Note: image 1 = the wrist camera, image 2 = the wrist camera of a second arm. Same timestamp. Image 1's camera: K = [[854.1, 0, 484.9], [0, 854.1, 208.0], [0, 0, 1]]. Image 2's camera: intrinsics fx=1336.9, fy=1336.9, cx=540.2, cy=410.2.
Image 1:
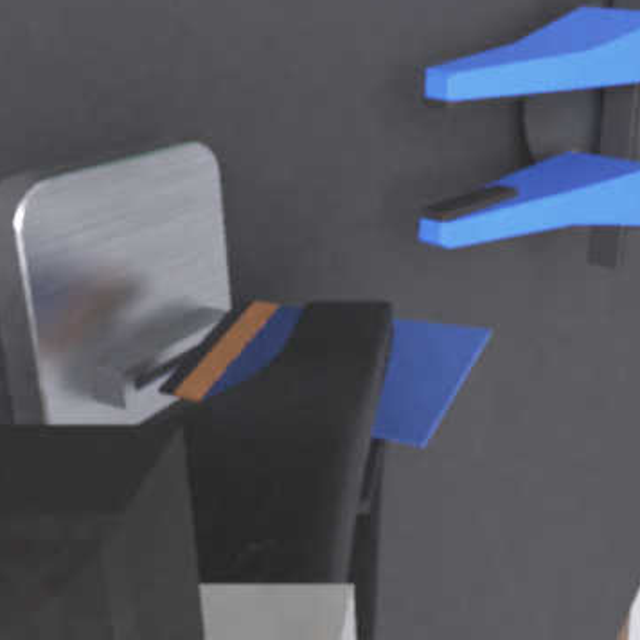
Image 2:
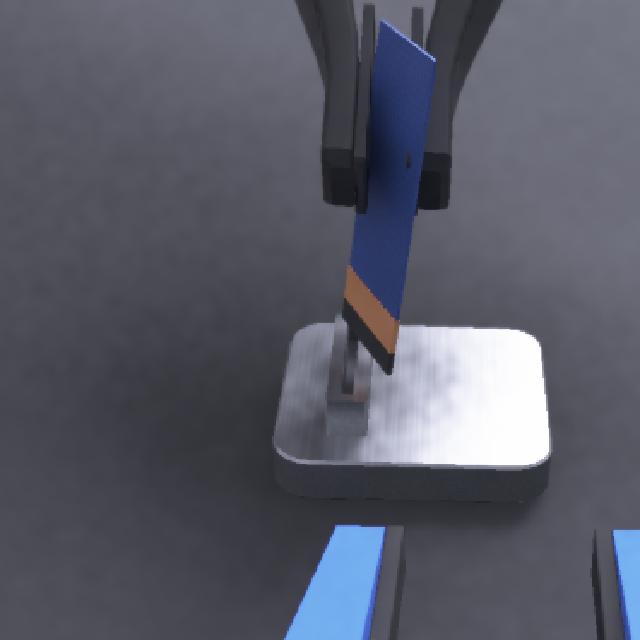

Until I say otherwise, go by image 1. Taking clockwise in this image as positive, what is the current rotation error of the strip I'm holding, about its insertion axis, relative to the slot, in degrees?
-23°

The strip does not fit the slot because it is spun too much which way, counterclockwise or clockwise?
counterclockwise

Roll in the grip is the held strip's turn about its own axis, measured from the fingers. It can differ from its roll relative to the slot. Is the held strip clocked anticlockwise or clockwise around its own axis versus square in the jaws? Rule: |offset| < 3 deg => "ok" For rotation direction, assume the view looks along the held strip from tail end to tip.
Anticlockwise

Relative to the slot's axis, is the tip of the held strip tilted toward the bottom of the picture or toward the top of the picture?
Down

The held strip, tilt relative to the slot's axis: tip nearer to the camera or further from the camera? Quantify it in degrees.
Further, 9 deg

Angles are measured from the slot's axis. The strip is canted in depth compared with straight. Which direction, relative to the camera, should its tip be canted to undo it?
Toward the camera

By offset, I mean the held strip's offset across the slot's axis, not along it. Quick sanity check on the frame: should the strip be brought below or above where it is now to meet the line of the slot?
Below

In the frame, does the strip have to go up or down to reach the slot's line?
It has to go down in the frame.
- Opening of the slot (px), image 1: (185, 357)
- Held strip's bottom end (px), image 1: (201, 344)
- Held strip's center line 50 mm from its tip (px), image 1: (445, 382)
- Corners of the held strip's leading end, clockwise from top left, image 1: (238, 299), (240, 303), (160, 393), (157, 389)
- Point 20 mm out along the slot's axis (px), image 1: (281, 379)
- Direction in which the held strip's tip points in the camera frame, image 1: [-0.86, -0.03, 0.51]
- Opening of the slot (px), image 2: (351, 355)
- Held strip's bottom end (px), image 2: (366, 345)
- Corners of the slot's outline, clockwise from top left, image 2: (349, 321), (359, 321), (352, 393), (341, 392)
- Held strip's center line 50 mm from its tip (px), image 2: (405, 54)
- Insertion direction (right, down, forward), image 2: [-0.08, 0.81, 0.58]
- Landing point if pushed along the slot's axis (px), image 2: (366, 359)
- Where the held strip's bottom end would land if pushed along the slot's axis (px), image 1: (188, 341)

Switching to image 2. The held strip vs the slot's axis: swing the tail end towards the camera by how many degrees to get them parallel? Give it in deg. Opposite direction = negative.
+6

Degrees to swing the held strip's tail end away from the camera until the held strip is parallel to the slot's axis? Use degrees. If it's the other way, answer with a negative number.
-6
